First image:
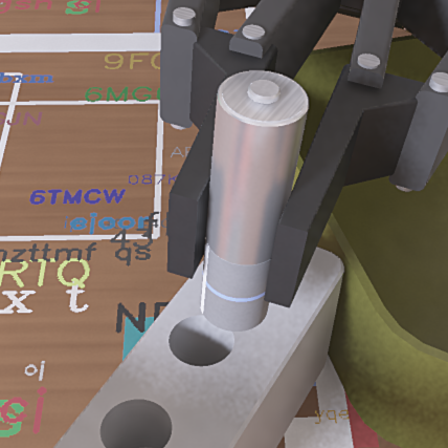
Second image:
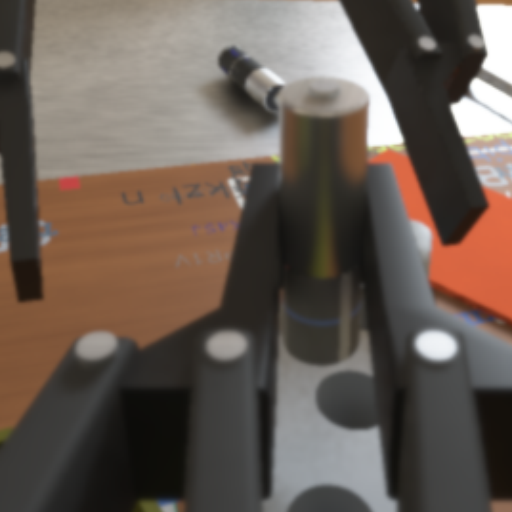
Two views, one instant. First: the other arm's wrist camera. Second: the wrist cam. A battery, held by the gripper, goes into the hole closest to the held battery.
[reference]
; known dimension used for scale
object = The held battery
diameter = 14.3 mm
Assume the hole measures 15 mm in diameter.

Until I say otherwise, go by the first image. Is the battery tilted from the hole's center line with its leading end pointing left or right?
Left
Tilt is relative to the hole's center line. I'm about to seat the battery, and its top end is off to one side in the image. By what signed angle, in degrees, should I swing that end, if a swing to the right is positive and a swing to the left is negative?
-4°
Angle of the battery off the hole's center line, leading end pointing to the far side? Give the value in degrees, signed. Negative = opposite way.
1
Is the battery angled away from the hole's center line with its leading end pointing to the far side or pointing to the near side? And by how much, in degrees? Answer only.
Far side, 1°
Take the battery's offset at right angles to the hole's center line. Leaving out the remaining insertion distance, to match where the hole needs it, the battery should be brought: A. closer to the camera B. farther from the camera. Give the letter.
B
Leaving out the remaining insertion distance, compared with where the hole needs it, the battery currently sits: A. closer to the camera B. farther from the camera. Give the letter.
A
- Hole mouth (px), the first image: [201, 340]
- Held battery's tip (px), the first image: [233, 306]
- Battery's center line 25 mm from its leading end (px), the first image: [246, 216]
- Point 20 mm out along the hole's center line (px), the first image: [199, 278]
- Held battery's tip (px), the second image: [321, 339]
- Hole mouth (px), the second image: [353, 399]
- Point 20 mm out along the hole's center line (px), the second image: [365, 319]
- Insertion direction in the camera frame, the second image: [-0.08, 0.89, 0.45]
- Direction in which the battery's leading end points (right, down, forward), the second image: [0.00, 0.89, 0.45]
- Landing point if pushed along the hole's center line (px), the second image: [314, 396]
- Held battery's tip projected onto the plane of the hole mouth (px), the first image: [232, 348]
